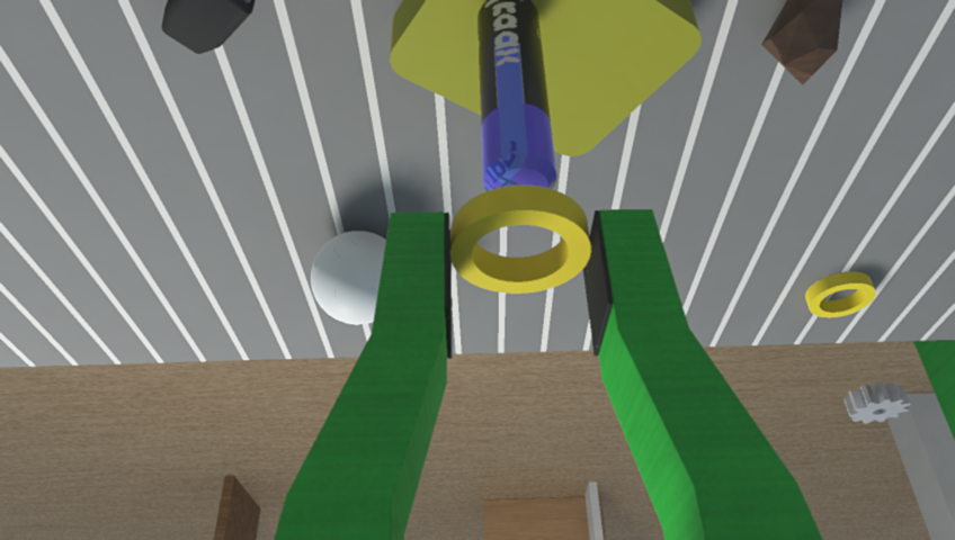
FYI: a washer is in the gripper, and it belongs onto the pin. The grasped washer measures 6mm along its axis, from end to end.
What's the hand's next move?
It's lined up and straight, so guide it straight on.
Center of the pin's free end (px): (520, 187)
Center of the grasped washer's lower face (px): (519, 229)
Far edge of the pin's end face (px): (521, 204)
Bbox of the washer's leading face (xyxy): [451, 183, 587, 268]
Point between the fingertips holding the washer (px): (519, 241)
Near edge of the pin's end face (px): (519, 168)
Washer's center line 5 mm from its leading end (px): (520, 250)
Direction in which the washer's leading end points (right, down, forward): [-0.01, -0.82, 0.57]
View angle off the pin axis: 48°
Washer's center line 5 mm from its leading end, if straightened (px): (520, 250)
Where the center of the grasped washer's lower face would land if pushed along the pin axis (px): (515, 184)
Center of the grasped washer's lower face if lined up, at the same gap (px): (524, 232)
